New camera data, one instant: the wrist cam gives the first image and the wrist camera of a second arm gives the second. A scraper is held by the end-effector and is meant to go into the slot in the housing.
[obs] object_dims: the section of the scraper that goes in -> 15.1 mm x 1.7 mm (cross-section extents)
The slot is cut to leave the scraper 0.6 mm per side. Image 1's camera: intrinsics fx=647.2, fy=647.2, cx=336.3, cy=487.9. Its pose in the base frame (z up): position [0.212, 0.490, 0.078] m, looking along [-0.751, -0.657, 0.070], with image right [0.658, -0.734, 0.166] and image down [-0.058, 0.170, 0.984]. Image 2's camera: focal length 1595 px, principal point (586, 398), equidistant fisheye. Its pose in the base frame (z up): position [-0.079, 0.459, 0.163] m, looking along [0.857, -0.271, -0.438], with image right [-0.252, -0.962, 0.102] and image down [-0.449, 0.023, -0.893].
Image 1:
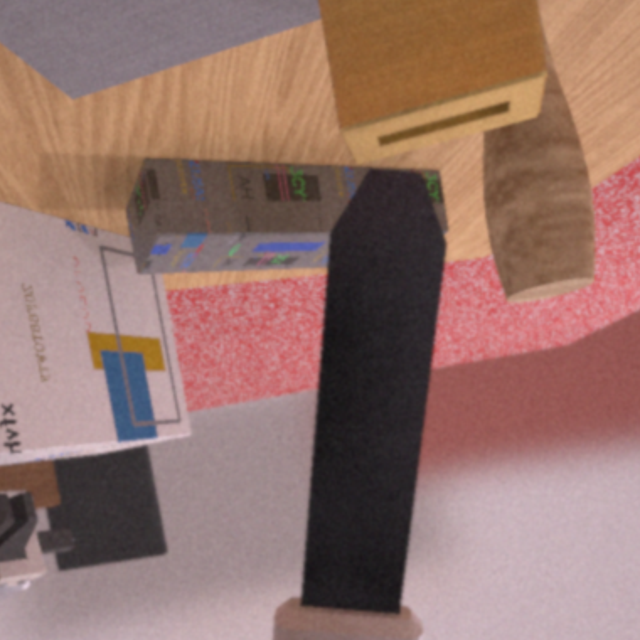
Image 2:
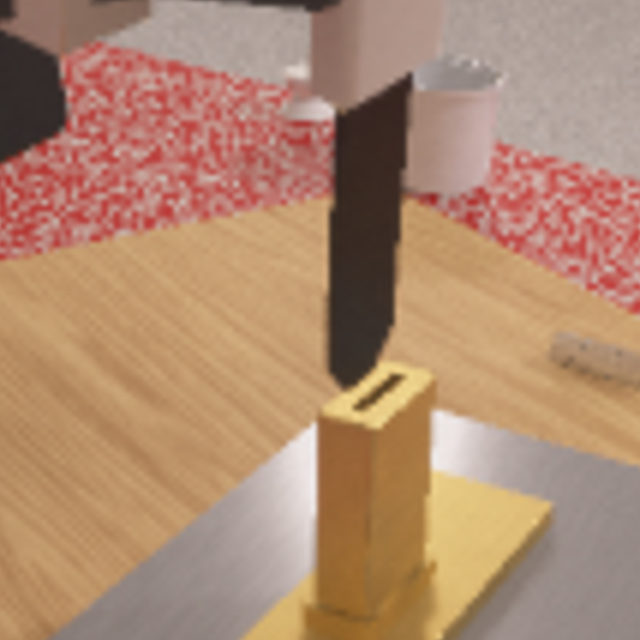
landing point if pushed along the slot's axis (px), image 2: (357, 405)
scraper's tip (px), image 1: (395, 170)
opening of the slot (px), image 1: (442, 124)
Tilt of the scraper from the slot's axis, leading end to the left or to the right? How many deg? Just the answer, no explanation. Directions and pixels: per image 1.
16.5° right
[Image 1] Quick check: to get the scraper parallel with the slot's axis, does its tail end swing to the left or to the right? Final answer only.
right
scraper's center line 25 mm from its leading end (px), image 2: (363, 268)
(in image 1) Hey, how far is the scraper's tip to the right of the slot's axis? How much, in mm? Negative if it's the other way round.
-7
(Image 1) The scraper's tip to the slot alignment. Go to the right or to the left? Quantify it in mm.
7 mm right
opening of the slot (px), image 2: (379, 391)
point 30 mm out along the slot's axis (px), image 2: (388, 225)
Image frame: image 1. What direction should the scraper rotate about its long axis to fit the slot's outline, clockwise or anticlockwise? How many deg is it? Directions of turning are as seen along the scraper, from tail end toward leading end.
11.7° anticlockwise
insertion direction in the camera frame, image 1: [-0.17, -0.98, -0.07]
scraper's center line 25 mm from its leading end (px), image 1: (374, 372)
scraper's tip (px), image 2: (358, 382)
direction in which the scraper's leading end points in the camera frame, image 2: [-0.14, 0.70, 0.70]
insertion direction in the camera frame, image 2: [-0.10, 0.89, 0.44]
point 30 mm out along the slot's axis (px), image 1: (479, 366)
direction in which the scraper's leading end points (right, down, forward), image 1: [0.09, -0.96, -0.28]
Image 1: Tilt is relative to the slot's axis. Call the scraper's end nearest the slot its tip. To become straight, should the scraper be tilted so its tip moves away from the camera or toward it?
It should be tilted so its tip moves away from the camera.
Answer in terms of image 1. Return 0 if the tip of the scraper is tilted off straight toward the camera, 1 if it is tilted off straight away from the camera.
0
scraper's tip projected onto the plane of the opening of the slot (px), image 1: (389, 136)
